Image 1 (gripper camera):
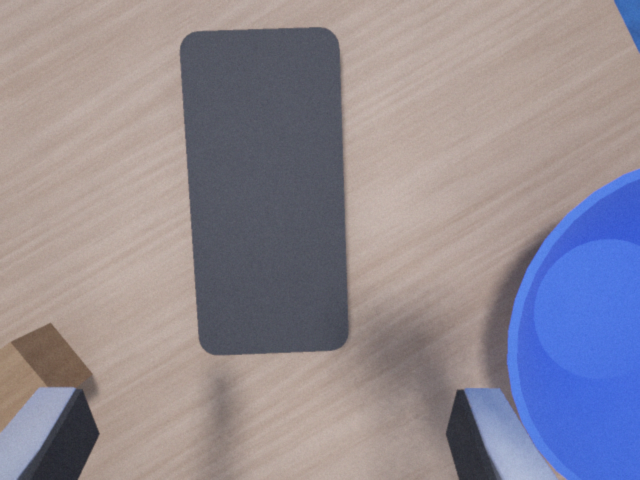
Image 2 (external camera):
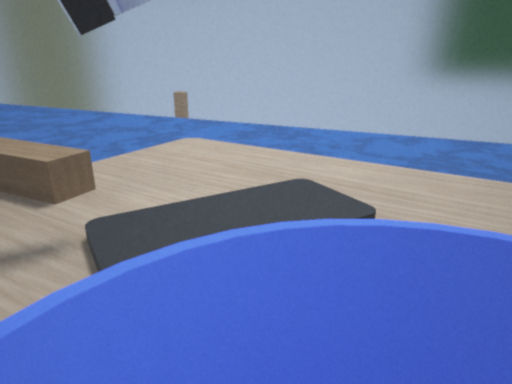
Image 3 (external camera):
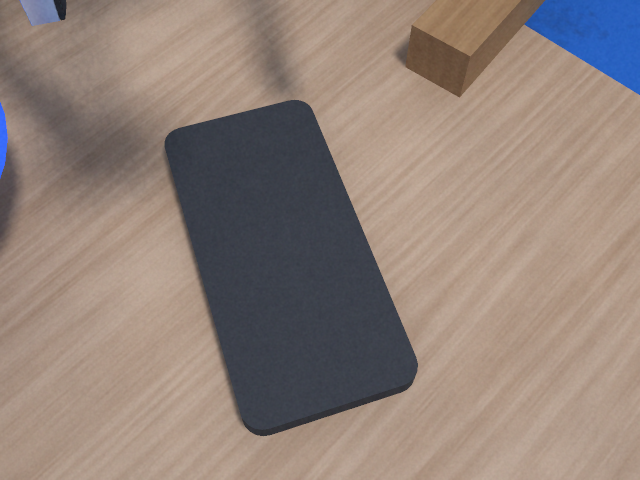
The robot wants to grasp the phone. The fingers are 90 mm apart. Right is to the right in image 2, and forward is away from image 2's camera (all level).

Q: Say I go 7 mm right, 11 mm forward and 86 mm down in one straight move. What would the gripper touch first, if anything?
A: Nothing
